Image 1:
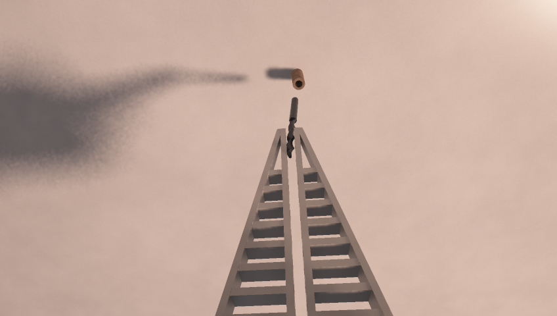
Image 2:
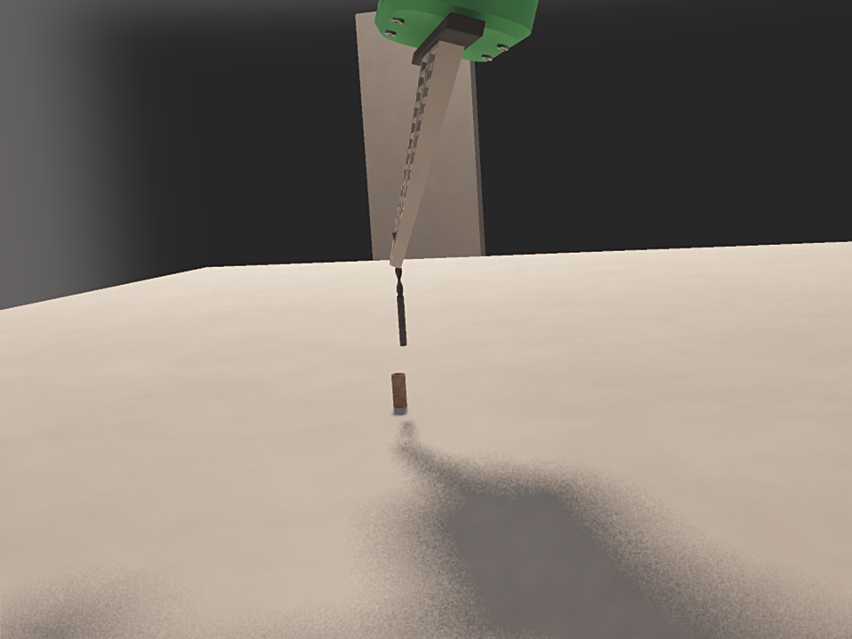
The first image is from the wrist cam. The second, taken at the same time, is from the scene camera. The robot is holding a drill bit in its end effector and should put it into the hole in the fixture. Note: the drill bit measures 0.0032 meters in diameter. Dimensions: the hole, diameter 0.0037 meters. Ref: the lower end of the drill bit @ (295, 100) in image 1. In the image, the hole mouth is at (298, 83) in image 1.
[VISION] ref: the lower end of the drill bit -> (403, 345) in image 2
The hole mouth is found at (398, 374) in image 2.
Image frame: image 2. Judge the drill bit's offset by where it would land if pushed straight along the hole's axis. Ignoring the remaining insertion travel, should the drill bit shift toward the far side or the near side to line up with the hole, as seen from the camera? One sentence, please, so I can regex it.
It should shift toward the far side.

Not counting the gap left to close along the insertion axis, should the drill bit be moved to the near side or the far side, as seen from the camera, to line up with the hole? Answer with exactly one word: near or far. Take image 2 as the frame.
far

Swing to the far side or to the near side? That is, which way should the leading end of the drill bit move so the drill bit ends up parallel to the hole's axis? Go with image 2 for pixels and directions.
Near side

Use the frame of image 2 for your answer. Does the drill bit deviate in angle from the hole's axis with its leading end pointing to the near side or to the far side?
Far side

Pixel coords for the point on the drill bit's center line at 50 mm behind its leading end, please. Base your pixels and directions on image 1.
(289, 154)

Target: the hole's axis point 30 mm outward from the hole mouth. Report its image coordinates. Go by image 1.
(302, 108)

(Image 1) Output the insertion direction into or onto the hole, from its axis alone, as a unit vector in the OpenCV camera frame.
[0.01, -0.53, 0.85]

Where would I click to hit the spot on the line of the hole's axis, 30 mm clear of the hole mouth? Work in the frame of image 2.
(393, 307)

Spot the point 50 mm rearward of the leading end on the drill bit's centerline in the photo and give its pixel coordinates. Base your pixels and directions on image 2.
(396, 233)

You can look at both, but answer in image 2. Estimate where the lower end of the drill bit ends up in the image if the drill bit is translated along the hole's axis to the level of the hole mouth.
(405, 374)

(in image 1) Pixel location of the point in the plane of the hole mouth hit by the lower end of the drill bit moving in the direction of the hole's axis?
(293, 90)
